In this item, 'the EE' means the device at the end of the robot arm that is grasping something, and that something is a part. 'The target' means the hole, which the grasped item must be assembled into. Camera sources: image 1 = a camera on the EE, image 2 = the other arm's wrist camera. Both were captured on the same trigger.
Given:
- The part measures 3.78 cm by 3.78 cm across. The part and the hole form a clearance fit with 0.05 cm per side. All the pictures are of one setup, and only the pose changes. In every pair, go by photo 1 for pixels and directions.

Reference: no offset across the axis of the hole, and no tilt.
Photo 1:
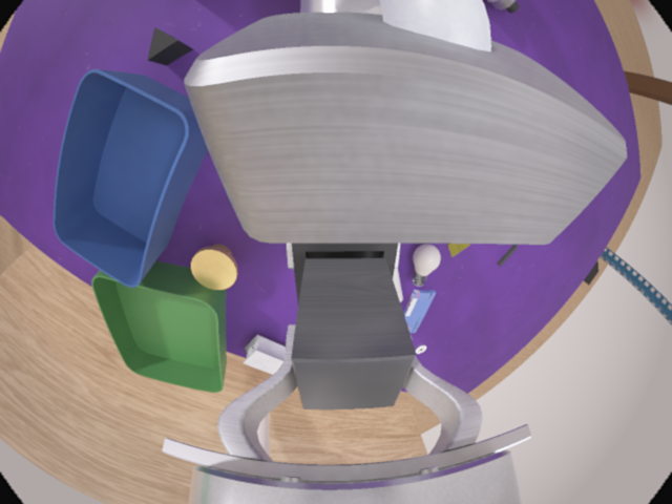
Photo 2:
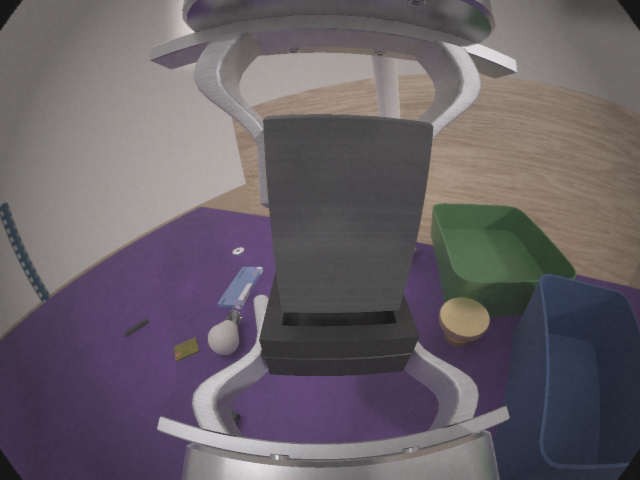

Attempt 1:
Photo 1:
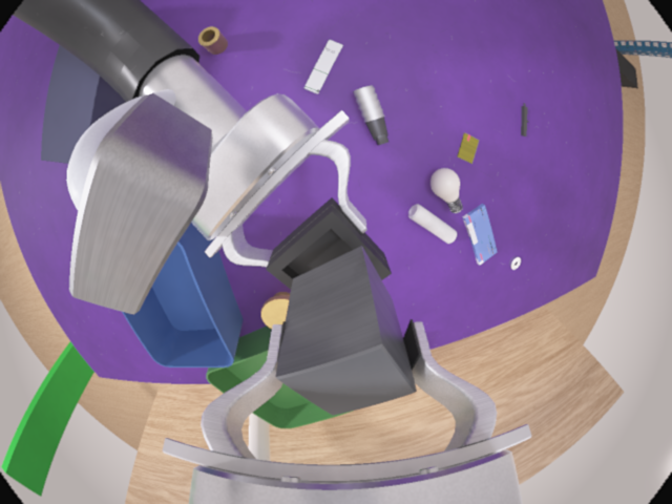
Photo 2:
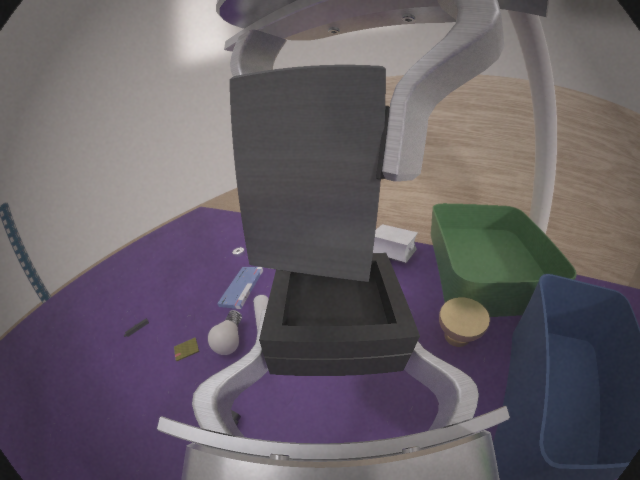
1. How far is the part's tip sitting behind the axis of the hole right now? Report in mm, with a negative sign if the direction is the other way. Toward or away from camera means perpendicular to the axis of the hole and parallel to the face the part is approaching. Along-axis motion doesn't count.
-1
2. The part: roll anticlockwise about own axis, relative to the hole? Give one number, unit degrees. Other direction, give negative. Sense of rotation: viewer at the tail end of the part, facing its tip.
-13
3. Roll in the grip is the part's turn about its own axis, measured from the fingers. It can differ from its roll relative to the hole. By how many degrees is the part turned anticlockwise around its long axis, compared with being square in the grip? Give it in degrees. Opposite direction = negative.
+30
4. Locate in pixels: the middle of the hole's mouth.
[329, 272]
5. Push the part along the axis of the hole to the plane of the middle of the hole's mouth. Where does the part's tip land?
[343, 269]

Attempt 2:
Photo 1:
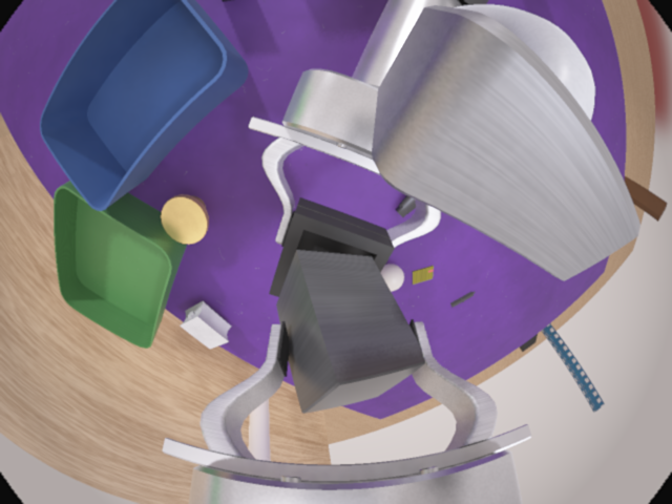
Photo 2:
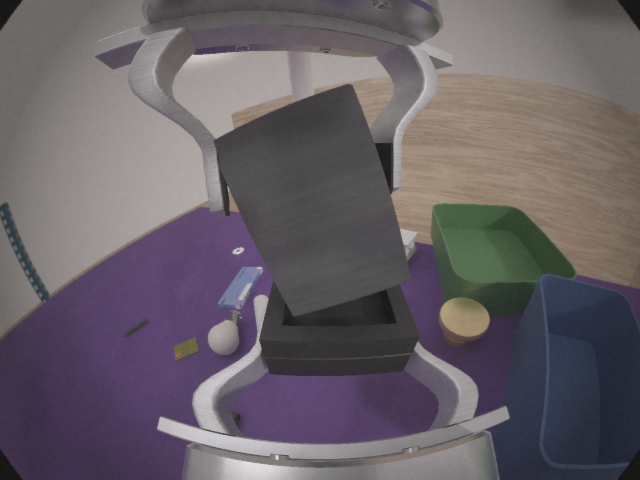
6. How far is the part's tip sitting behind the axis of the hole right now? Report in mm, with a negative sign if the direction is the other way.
-2
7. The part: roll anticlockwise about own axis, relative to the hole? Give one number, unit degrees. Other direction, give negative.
+1
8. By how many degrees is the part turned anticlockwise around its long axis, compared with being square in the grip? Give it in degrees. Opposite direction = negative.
-23
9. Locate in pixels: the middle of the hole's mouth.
[327, 273]
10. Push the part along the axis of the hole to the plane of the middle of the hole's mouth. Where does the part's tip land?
[322, 270]
